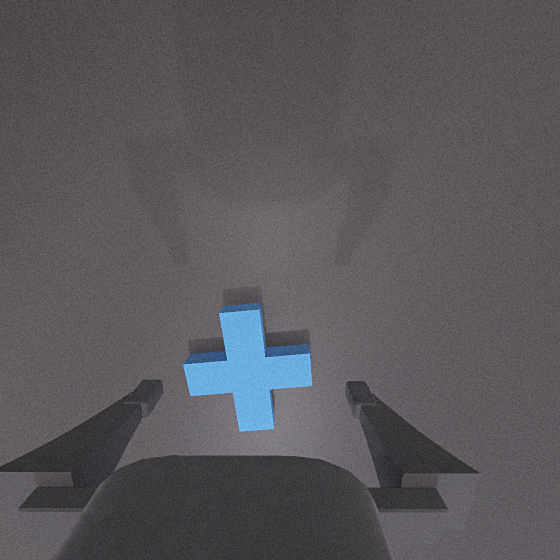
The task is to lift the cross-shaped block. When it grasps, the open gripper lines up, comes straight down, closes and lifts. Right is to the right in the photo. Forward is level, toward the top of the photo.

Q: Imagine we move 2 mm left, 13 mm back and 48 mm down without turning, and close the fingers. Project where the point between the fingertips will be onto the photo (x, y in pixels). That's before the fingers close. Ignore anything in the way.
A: (259, 354)

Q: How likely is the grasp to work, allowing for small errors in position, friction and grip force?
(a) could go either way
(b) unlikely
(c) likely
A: a

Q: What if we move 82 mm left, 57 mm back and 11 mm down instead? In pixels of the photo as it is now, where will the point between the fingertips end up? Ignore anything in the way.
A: (120, 455)

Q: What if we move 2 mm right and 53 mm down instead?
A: (264, 334)
